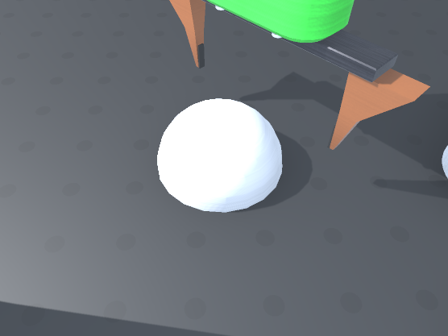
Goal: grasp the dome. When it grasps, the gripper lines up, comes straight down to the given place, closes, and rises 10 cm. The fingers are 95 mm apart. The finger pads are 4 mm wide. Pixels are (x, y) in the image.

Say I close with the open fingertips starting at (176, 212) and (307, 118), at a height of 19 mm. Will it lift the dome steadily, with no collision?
No.
